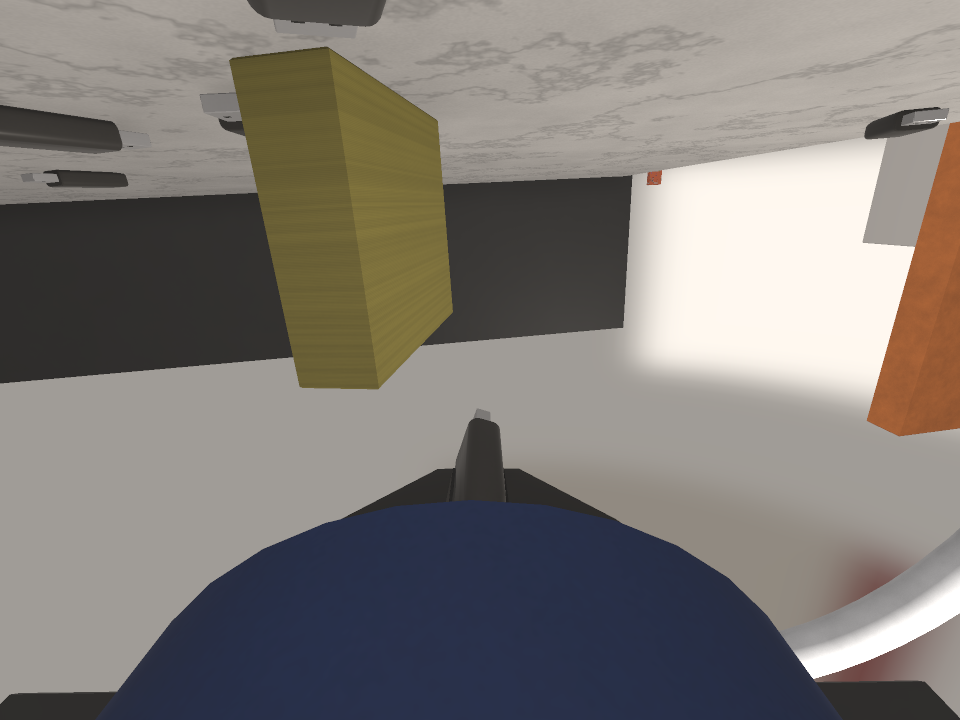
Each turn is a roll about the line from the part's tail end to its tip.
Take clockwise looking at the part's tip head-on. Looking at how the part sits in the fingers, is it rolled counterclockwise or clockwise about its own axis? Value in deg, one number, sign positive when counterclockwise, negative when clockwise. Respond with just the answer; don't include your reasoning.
18

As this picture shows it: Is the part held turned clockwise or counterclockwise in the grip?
clockwise
